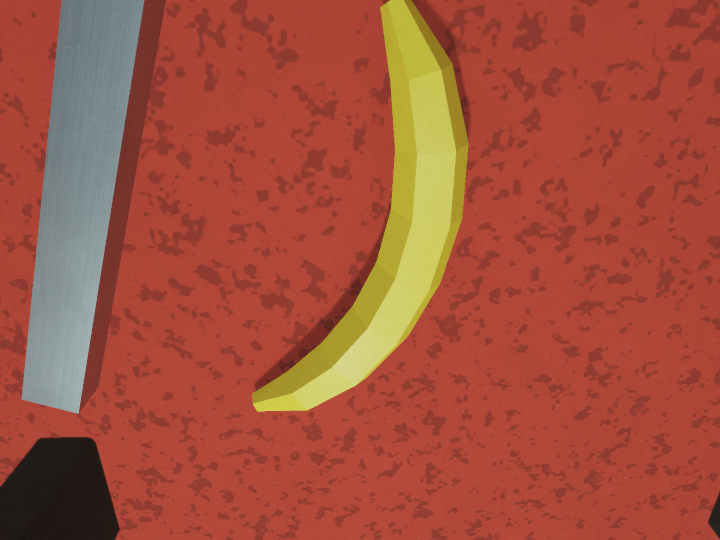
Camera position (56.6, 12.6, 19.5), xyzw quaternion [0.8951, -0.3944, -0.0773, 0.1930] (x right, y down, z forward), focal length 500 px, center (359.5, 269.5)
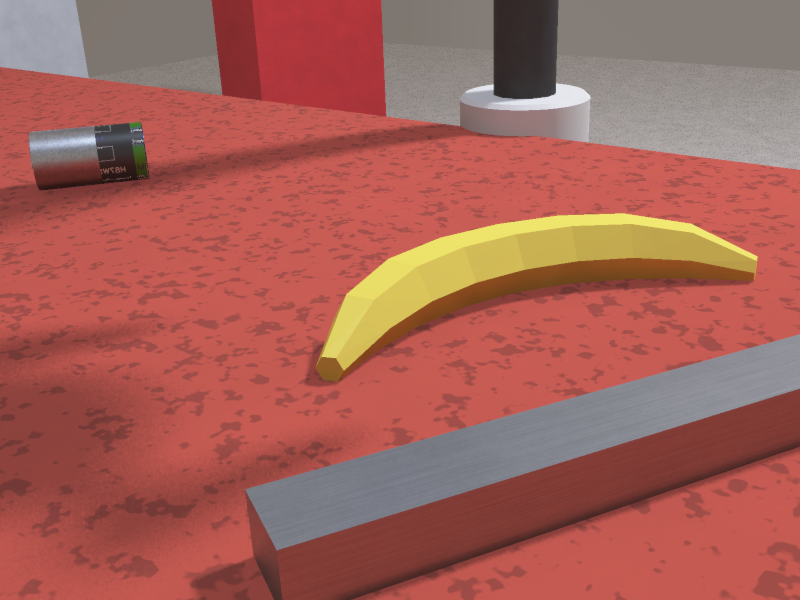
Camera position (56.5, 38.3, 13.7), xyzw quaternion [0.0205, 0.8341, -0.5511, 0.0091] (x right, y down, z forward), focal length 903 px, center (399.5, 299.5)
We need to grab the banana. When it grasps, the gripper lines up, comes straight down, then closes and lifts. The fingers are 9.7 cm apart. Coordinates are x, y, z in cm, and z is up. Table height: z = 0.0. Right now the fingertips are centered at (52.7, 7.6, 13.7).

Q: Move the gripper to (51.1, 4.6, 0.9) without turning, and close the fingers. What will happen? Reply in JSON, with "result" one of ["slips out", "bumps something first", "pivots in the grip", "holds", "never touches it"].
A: {"result": "holds"}

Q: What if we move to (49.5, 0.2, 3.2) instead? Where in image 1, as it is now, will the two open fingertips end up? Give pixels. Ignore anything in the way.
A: (340, 412) and (577, 409)

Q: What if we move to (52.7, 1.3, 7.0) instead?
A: (380, 415) and (686, 412)
